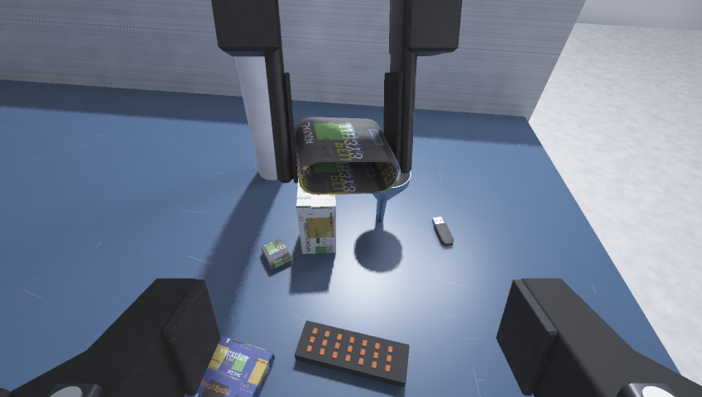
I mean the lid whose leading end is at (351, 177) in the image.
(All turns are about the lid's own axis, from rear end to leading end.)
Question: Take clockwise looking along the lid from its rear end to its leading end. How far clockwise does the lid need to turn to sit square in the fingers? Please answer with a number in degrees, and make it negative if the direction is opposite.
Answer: +5

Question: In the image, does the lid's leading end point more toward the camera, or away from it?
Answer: toward

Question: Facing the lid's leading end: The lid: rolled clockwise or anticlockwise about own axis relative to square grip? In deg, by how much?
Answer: clockwise, 5°
